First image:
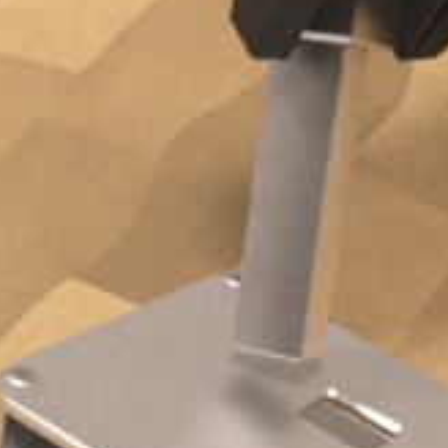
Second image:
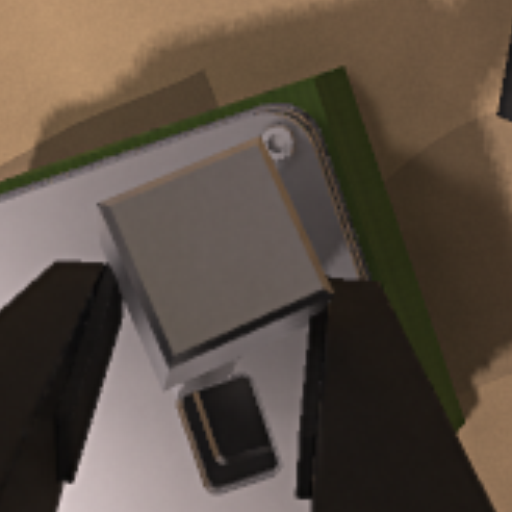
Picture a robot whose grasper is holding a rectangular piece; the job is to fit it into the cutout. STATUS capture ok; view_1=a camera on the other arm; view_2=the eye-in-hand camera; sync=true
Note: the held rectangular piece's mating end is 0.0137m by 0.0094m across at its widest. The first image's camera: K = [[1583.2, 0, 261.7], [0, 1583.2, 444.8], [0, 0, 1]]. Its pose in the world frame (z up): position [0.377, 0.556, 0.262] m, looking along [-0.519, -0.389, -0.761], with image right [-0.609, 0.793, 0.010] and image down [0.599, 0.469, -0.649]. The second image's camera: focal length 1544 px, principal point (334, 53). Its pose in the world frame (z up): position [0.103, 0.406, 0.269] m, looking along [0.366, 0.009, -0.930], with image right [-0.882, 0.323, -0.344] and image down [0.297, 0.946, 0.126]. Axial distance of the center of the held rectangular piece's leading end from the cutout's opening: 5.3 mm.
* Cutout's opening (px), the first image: (347, 420)
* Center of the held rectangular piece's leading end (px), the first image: (276, 353)
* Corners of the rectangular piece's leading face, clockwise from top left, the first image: (234, 348), (255, 345), (319, 358), (299, 362)
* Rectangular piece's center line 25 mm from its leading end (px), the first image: (297, 210)
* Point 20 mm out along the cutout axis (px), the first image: (377, 321)
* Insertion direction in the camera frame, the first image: [-0.22, 0.82, 0.54]
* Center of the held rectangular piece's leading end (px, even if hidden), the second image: (186, 345)
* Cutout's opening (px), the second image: (229, 434)
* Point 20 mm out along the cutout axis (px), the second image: (217, 470)
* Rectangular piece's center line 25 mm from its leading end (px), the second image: (193, 320)
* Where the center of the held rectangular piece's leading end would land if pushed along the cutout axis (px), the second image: (190, 338)
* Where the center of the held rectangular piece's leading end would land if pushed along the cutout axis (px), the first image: (269, 379)

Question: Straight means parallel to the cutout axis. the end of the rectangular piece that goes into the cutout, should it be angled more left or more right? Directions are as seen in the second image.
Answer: right

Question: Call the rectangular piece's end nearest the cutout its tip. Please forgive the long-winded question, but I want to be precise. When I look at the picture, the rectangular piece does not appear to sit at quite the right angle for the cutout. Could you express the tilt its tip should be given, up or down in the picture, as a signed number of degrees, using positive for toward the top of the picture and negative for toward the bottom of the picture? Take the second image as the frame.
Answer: +19°

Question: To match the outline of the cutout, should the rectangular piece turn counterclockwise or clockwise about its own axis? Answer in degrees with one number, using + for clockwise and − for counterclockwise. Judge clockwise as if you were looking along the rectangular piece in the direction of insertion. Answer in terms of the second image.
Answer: +5

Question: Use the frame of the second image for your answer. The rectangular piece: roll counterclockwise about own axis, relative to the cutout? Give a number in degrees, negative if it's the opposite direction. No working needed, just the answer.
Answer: +5

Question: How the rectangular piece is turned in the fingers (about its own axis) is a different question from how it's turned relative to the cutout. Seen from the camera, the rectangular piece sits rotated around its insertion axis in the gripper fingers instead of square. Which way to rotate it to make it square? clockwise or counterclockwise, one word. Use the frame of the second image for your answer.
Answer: clockwise

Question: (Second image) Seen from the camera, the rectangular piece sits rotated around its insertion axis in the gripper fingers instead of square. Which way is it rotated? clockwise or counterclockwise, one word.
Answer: counterclockwise

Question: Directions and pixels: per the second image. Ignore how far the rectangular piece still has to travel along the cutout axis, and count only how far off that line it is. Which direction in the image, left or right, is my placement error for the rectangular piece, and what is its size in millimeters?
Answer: Left, 6.1 mm

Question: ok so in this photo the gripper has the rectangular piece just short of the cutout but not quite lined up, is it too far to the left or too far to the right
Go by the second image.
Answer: too far to the left

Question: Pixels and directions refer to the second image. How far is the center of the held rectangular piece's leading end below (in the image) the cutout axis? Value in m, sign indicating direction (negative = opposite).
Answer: -0.0150

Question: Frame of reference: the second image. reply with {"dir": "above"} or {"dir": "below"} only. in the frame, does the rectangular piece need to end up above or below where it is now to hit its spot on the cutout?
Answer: {"dir": "below"}

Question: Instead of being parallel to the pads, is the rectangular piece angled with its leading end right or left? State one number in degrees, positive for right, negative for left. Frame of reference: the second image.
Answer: -7

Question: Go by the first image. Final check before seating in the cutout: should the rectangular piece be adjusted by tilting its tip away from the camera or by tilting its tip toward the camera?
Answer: It should be adjusted by tilting its tip 20° away from the camera.
